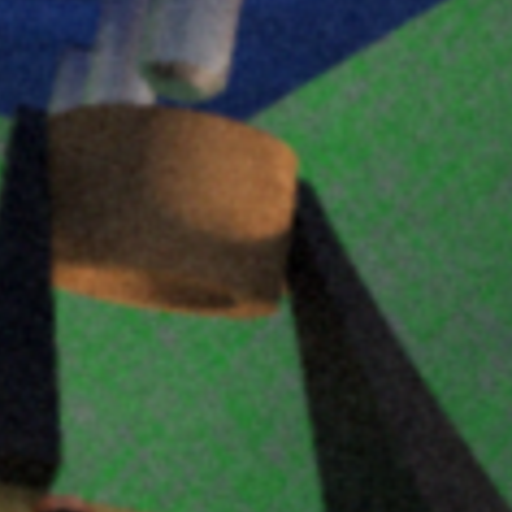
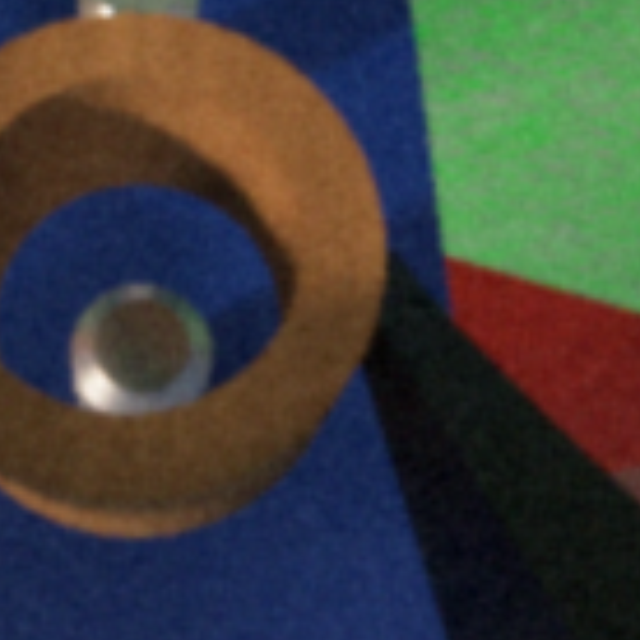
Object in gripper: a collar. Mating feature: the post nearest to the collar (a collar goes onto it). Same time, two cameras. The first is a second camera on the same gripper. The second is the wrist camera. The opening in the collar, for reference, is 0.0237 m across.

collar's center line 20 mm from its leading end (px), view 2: [127, 234]
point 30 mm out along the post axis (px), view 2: [143, 216]
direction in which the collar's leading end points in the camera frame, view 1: [0.17, -0.94, 0.28]
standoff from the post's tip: 8 mm
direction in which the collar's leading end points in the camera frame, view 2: [0.05, 0.42, 0.90]
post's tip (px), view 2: [141, 345]
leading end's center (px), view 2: [136, 318]

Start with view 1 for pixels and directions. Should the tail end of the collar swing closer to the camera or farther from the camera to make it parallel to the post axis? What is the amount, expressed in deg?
farther, 1°
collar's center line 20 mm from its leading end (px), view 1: [147, 290]

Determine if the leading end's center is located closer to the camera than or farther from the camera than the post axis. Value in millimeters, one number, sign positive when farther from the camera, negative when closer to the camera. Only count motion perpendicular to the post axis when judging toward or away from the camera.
0
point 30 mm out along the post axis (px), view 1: [135, 305]
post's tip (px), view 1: [177, 90]
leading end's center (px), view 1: [170, 145]
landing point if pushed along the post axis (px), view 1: [180, 91]
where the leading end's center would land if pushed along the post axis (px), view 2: [136, 344]
